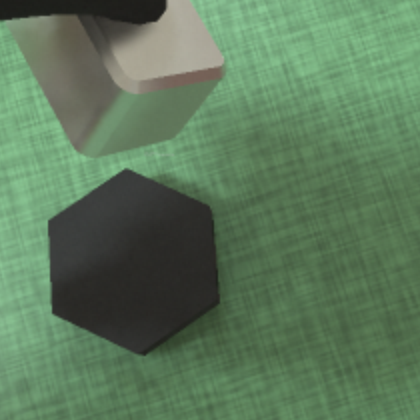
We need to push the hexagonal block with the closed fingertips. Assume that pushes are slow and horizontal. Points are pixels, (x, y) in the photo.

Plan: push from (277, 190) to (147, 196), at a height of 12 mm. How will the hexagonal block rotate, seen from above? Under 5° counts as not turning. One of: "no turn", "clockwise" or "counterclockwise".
counterclockwise
